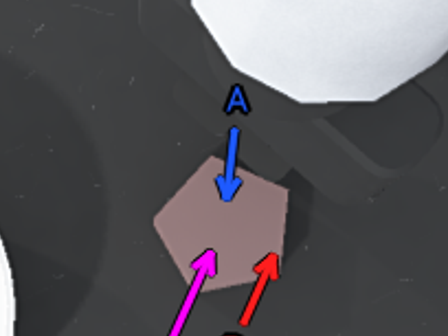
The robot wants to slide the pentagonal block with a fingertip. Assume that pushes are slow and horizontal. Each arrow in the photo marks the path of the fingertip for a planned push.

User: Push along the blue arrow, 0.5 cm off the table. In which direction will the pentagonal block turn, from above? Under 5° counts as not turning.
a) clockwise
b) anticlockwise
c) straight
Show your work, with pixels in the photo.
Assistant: The push goes from (234, 130) to (226, 197).
In the photo, it goes mostly down.
The center of mass is at (223, 228).
The push's line passes through the center of mass.
Pushing down, through the center of mass, slides it with almost no turn.
Answer: c
